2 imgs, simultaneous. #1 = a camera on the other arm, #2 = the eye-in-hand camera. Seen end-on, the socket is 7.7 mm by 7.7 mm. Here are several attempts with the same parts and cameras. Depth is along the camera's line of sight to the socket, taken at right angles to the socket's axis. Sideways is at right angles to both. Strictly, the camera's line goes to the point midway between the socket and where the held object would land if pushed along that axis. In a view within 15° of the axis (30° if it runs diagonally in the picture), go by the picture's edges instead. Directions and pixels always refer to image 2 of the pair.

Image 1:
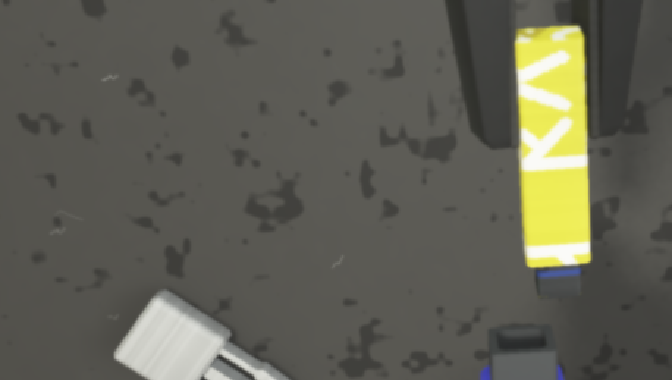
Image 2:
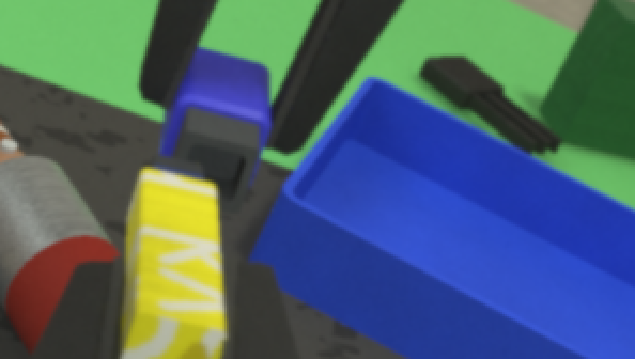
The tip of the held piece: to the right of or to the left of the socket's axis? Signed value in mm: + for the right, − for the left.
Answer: -5.2
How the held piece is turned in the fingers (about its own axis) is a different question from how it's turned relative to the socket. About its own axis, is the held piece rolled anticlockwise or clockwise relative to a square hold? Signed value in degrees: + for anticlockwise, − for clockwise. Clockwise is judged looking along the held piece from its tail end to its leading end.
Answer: -16
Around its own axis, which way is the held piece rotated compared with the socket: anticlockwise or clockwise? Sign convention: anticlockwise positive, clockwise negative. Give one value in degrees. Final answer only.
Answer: 0
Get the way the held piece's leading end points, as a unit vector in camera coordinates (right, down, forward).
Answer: [-0.07, -0.31, 0.95]

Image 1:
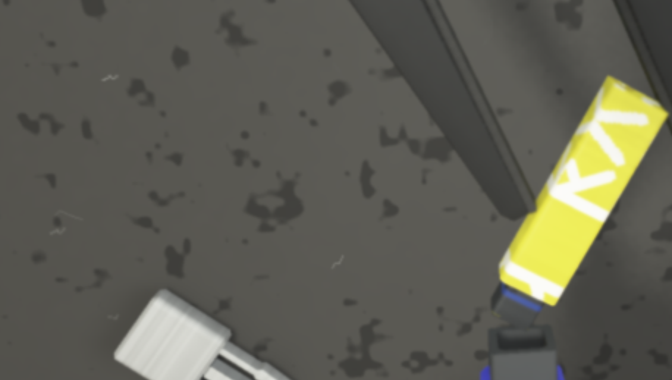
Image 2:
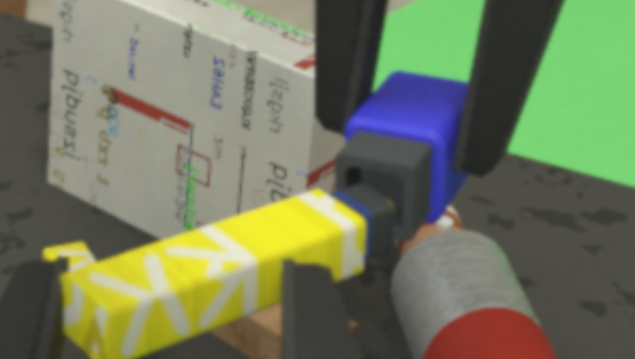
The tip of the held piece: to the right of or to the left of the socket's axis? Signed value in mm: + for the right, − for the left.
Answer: 1.6
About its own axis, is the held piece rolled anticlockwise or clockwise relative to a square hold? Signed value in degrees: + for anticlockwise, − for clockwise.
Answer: -2
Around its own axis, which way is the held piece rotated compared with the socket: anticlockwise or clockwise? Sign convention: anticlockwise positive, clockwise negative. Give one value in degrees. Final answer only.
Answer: -2
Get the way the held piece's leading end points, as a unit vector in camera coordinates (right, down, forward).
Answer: [0.80, -0.18, 0.58]

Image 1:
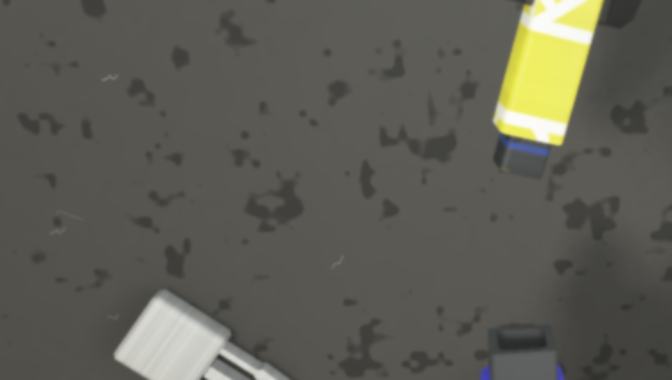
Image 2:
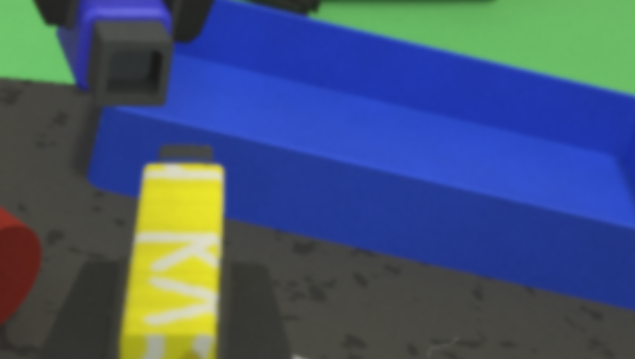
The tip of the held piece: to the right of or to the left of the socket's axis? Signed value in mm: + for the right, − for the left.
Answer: 0.7
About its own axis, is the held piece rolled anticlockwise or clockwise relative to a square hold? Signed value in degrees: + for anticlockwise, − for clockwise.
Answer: 0
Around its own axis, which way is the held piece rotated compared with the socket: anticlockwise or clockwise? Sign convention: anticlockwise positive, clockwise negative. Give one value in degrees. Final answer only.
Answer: 8
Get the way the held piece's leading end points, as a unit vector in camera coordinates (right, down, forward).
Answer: [-0.02, -0.39, 0.92]

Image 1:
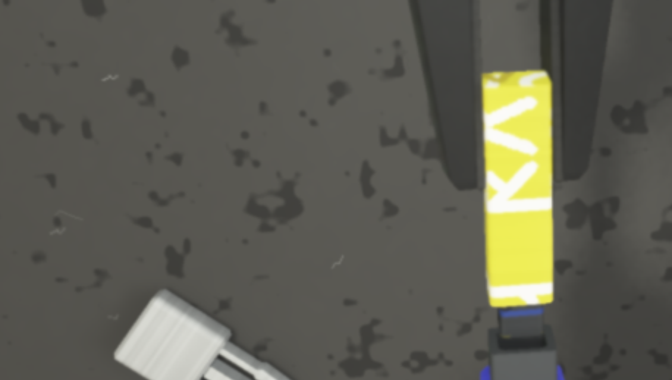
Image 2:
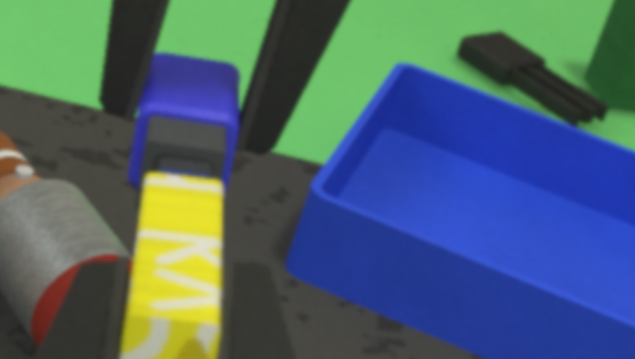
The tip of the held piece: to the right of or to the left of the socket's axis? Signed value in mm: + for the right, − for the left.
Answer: 0.3
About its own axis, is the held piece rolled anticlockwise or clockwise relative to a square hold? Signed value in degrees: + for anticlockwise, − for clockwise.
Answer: -7
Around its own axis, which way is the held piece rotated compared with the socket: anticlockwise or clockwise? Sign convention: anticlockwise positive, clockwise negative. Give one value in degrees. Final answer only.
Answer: 2
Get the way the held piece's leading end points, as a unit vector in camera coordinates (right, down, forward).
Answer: [-0.03, -0.30, 0.95]

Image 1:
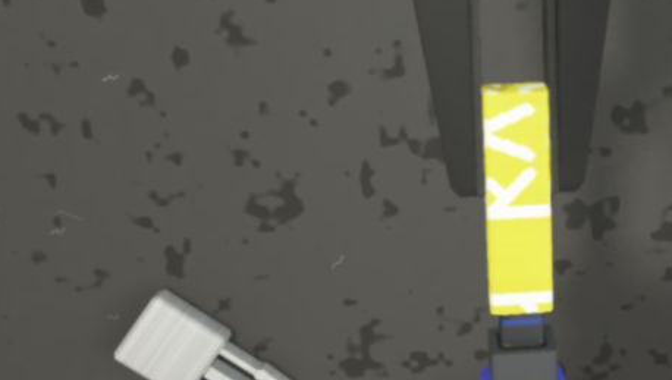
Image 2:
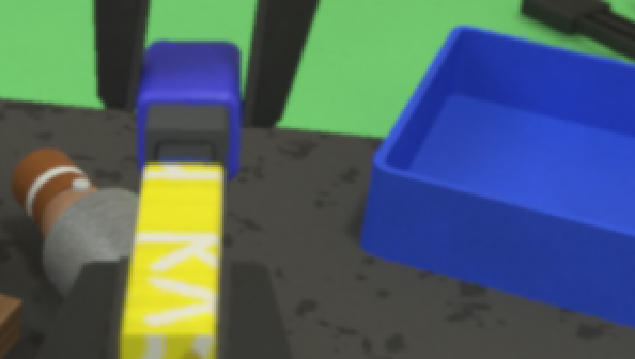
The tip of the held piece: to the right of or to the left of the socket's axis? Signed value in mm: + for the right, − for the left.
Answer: 0.0
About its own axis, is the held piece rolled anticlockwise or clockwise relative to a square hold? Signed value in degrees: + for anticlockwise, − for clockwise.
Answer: 0
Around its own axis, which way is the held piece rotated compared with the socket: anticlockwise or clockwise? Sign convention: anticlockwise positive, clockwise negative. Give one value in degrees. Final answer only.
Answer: 0
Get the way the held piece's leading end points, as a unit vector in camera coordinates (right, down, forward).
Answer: [-0.02, -0.39, 0.92]
